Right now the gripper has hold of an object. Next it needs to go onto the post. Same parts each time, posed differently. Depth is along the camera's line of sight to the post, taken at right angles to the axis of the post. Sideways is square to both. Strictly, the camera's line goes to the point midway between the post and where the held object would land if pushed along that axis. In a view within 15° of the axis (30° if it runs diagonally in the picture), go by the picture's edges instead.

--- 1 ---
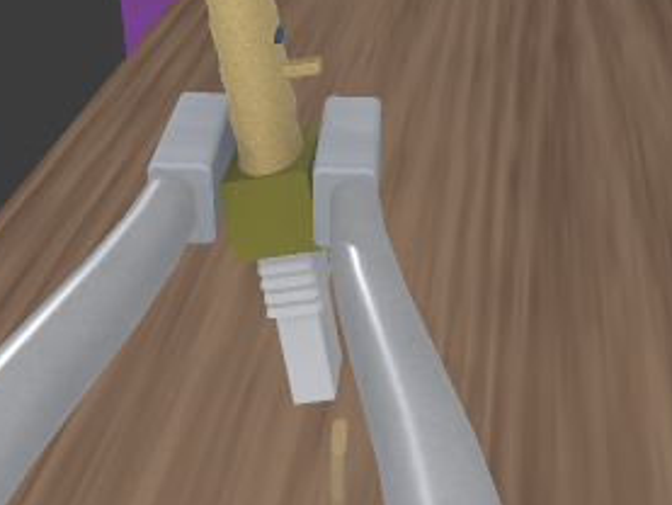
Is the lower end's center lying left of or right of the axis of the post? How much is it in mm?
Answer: Left, 3.3 mm
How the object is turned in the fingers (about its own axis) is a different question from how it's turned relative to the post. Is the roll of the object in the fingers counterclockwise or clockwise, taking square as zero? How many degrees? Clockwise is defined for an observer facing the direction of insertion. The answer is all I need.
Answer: Clockwise, 1.2°
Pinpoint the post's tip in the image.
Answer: [339, 436]
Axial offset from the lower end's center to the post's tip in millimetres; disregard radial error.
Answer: 8.9 mm

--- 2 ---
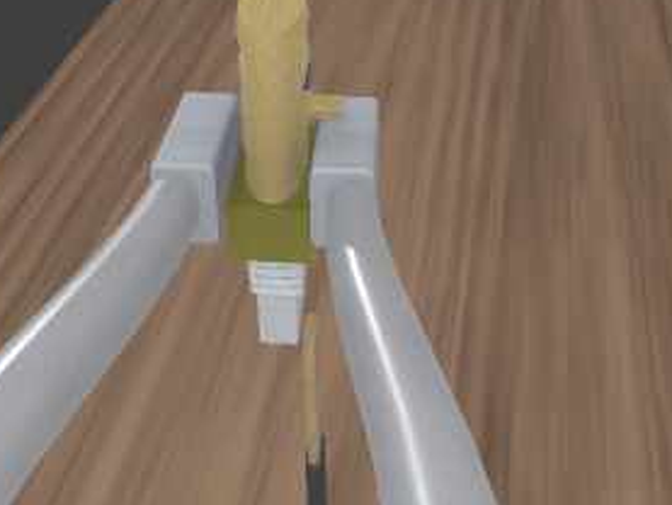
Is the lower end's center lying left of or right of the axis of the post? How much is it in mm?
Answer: Left, 5.1 mm
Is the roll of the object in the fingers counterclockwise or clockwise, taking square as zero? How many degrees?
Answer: Clockwise, 0.1°
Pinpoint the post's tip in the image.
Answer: [310, 328]
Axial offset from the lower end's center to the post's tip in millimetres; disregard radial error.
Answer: 4.1 mm

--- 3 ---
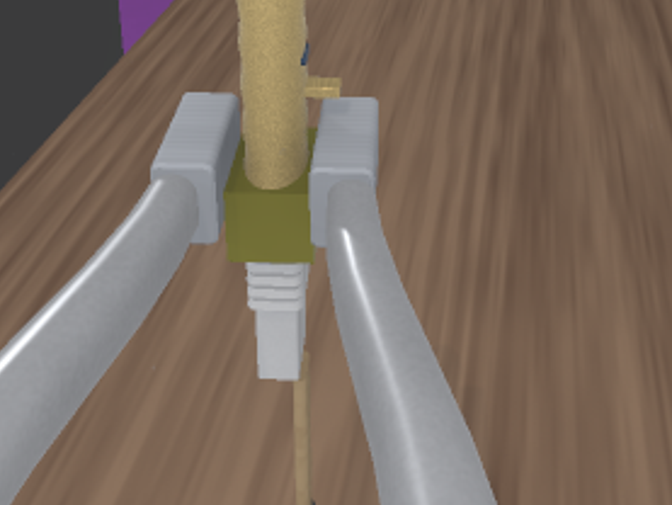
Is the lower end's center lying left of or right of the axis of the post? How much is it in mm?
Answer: Left, 3.2 mm
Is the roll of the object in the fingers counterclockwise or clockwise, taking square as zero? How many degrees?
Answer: 0.0°
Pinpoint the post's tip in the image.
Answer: [301, 365]
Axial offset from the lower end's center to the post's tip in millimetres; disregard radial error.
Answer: 2.5 mm

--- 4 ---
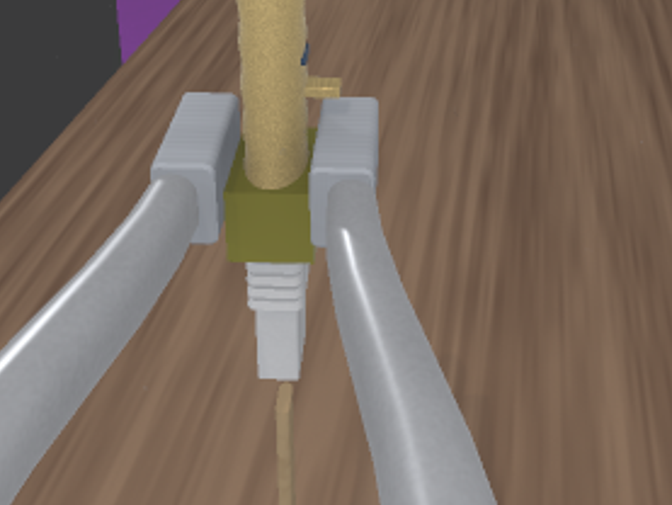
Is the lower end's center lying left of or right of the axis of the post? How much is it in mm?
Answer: 0.0 mm
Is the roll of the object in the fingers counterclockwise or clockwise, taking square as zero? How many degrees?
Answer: 0.0°
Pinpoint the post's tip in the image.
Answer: [284, 397]
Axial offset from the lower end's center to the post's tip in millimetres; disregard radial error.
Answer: 10.4 mm

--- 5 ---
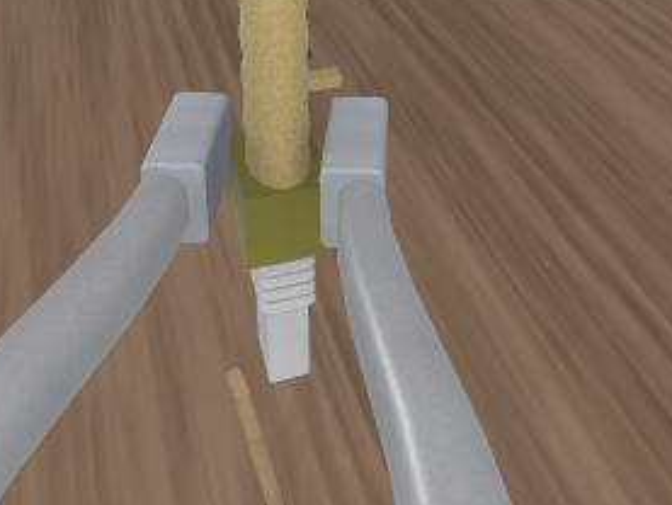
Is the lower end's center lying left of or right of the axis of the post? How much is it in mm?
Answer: Right, 8.9 mm
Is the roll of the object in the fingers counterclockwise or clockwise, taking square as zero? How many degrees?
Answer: Counterclockwise, 19.7°
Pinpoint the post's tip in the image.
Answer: [237, 383]
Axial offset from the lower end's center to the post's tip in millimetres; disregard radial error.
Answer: 0.9 mm

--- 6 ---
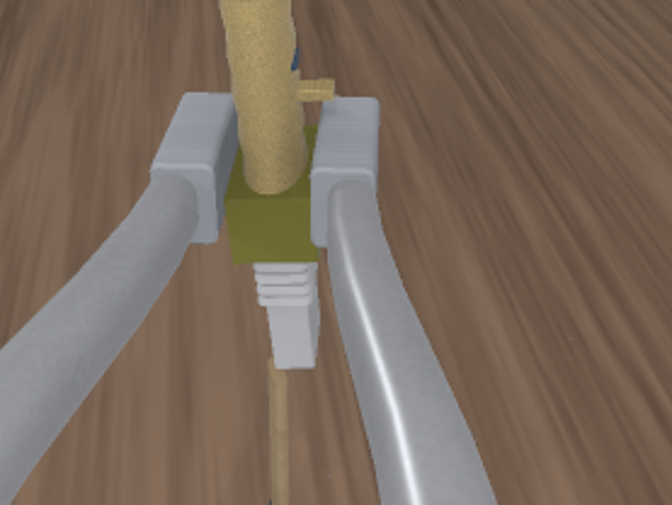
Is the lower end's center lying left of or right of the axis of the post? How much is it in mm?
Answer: Right, 3.9 mm
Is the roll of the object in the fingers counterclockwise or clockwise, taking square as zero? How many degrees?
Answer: 0.0°
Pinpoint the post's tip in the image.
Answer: [277, 371]
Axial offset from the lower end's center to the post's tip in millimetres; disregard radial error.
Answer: 4.0 mm

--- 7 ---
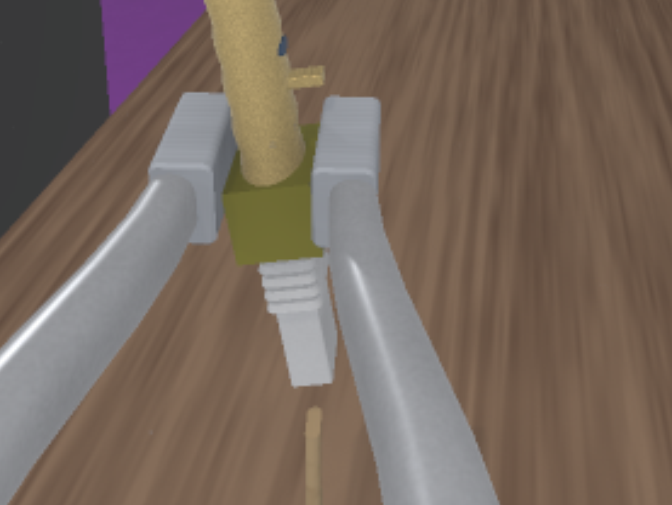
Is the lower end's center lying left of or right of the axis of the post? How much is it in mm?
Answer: Right, 0.5 mm
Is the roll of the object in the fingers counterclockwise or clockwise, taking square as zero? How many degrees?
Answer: 0.0°
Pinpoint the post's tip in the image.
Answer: [313, 422]
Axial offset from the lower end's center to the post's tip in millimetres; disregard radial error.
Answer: 9.9 mm

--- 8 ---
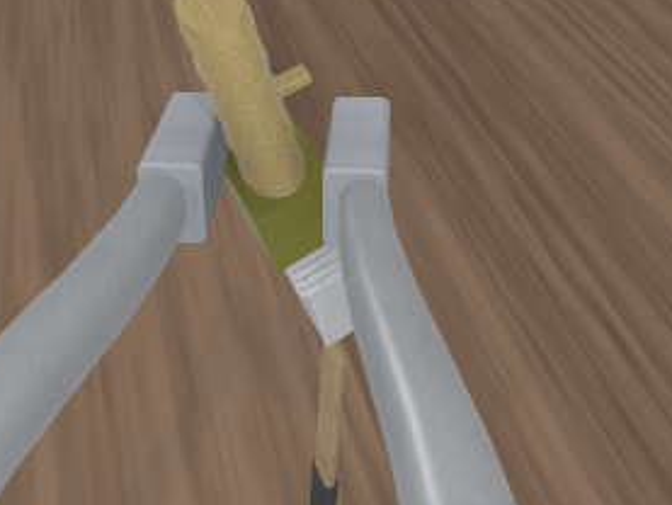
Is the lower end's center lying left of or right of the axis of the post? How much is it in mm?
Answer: Left, 1.0 mm
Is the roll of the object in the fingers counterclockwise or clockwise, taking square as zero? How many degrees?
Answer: Counterclockwise, 31.2°
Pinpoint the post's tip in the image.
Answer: [333, 352]
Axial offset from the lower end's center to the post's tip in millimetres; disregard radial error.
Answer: 11.7 mm
